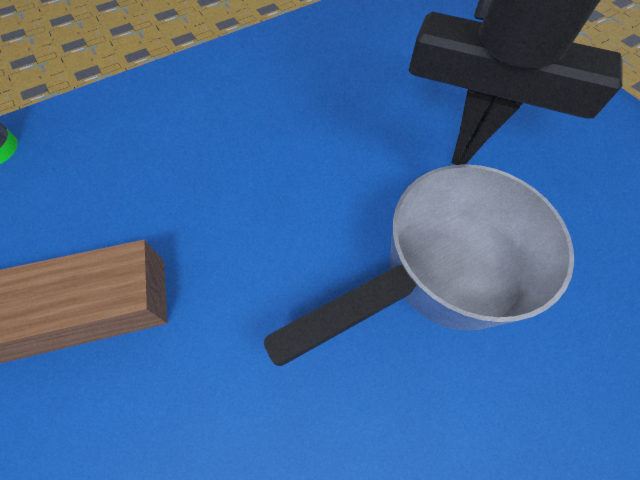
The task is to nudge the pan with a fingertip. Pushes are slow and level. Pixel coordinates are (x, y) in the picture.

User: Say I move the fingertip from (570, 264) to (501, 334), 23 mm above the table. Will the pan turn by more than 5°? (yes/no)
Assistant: yes
